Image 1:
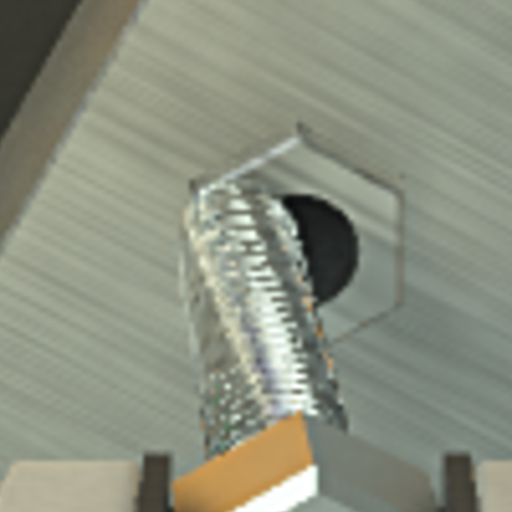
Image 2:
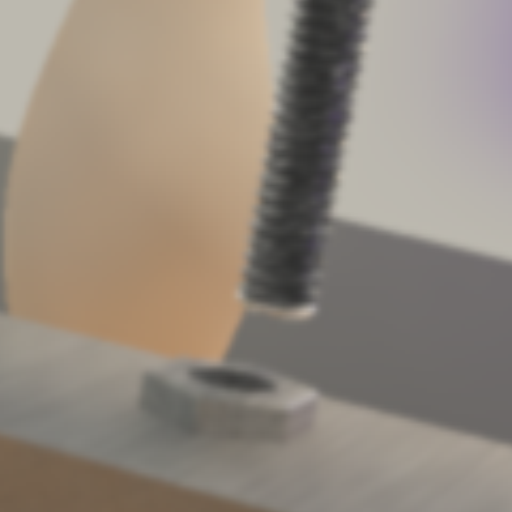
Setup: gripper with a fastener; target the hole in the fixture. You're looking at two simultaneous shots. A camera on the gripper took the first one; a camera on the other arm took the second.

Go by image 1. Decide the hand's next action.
Tilt the fastener's rear end 4° left, pivoting on its tip. Move the fastener 4.3 mm right and 3.9 mm away from the camera. Then slide it straight in.
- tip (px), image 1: x=234, y=233
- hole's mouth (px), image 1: x=298, y=252
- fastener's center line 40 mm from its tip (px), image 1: x=287, y=485
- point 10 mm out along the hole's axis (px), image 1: x=302, y=302
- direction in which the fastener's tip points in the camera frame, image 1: [-0.10, -0.28, 0.96]
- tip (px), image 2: x=275, y=305
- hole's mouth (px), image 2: x=232, y=379
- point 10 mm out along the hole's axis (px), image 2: x=250, y=276
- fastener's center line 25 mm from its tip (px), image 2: x=323, y=50
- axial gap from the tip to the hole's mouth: 6.7 mm
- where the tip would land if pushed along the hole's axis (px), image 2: x=263, y=372
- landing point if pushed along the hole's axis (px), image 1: x=234, y=201
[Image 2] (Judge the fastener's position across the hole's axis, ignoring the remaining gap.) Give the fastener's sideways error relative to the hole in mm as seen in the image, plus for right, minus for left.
+2.8 mm
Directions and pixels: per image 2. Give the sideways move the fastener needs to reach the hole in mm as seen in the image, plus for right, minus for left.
-2.8 mm
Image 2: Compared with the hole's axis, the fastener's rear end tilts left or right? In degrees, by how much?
right, 1°
